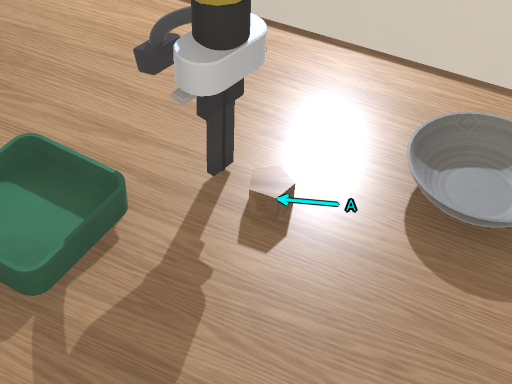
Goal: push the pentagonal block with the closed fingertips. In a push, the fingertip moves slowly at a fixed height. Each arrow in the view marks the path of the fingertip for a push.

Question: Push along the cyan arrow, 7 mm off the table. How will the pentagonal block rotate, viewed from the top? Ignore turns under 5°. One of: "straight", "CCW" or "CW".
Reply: straight

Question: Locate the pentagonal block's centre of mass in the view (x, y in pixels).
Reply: [269, 192]
